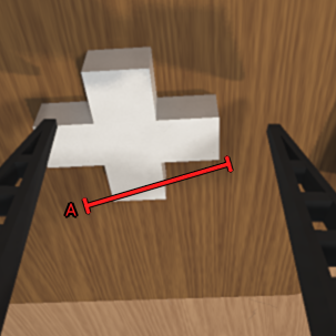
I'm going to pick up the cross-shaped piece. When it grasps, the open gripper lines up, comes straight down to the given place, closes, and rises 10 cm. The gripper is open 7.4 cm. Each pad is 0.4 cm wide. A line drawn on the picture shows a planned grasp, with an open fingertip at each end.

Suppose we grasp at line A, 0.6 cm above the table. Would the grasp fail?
Yes.
